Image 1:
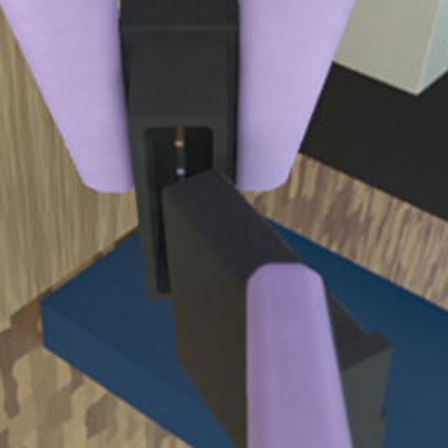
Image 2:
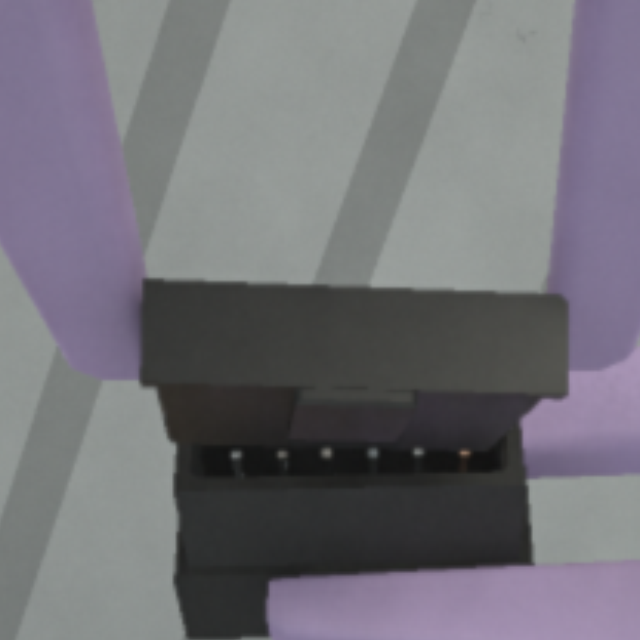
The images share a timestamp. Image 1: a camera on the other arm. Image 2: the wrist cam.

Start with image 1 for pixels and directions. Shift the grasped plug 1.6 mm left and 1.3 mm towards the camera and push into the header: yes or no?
No. Tilt the grasped plug's rear end 28° left and 8° away from the camera, pivoting on its leading end. Then make that move, and guide it straight in.
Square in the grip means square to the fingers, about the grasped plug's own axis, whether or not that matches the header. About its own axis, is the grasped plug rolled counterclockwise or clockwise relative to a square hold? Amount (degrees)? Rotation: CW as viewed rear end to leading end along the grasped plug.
2° clockwise
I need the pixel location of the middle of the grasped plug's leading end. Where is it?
(195, 272)
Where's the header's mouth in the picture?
(182, 219)
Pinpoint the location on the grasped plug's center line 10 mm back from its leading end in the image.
(241, 332)
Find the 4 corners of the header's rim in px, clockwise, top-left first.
(142, 127), (213, 126), (213, 293), (156, 293)
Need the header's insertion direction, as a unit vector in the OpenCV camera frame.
[0.00, -0.79, 0.61]
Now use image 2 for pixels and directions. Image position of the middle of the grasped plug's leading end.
(331, 410)
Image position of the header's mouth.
(349, 443)
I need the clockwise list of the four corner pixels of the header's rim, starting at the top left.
(194, 414), (504, 408), (509, 471), (189, 478)
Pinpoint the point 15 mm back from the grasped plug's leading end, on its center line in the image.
(344, 375)
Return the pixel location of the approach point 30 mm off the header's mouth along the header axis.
(335, 199)
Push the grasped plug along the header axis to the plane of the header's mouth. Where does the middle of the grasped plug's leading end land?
(334, 457)
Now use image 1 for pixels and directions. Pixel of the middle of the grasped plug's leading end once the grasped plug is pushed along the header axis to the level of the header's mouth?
(196, 226)
